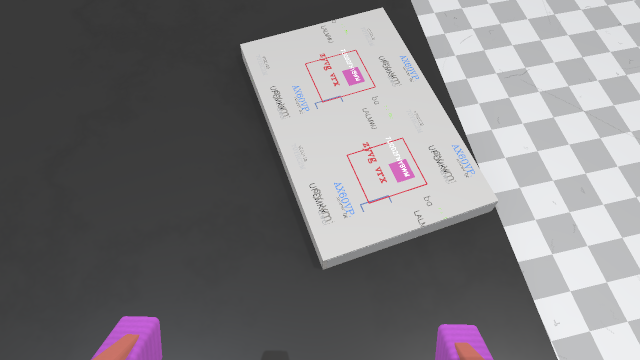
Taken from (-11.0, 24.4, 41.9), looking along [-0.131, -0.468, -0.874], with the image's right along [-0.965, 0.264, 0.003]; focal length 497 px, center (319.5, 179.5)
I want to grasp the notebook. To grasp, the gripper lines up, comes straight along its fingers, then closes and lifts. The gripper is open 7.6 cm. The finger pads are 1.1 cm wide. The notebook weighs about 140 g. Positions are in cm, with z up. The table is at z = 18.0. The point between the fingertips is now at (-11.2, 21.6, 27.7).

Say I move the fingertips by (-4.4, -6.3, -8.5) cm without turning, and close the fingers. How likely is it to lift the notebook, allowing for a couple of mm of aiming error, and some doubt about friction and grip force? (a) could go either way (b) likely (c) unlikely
c

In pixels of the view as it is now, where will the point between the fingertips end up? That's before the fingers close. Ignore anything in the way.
(358, 226)

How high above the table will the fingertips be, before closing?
1.2 cm

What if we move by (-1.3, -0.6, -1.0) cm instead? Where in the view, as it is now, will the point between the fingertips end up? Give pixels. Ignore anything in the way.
(334, 316)

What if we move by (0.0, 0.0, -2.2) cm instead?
(300, 356)
